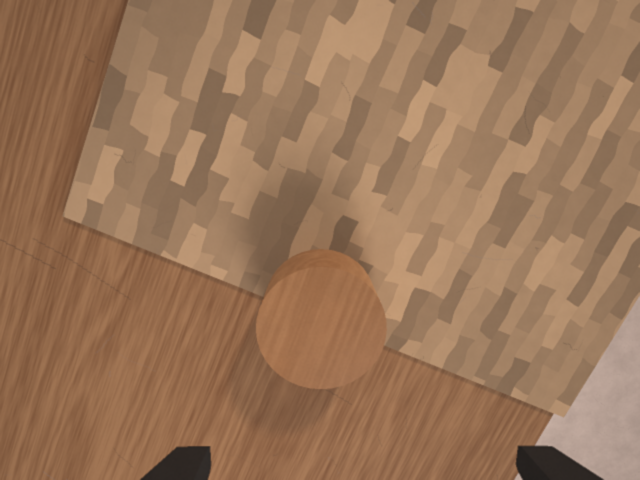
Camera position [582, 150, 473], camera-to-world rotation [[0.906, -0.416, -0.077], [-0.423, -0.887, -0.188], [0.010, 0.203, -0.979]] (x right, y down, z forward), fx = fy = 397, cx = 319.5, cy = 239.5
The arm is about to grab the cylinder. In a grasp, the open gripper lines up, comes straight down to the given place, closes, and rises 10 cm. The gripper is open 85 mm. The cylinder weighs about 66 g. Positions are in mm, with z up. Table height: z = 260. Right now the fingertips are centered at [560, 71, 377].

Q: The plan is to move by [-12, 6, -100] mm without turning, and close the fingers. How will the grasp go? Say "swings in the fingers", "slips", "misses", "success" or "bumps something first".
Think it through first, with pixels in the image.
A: Open fingertips: [234, 314] and [396, 314]
Their height above the table: 17 mm
Way in: clear.
The fingers overlap it by 19 mm from their tips.
Width at the pads: 61 mm
Once gripped, the pads press on it head-on.
Weight: about 66 g
Center of mass: [320, 315], 0 mm horizontally from the middle of where it's gripped
The pads can hold that.
Answer: success
